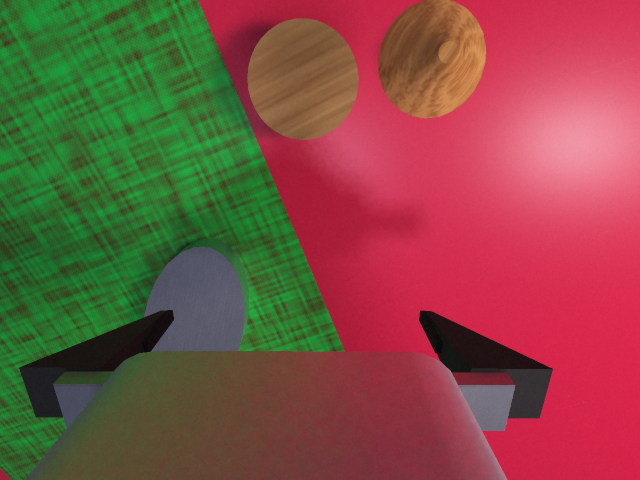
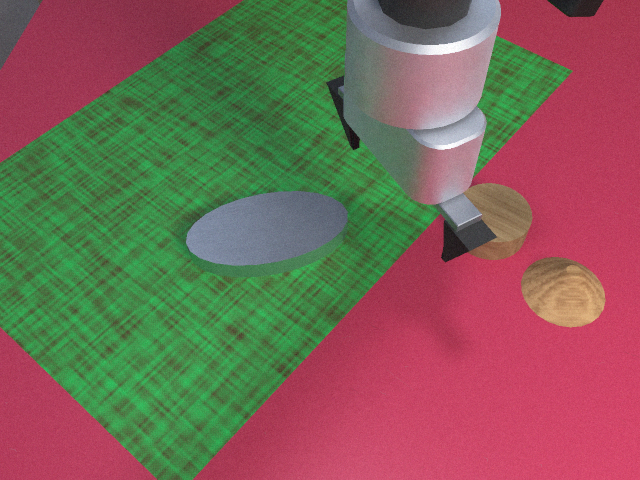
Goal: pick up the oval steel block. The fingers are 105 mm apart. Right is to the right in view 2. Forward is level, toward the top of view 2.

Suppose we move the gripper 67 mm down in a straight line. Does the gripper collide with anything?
No
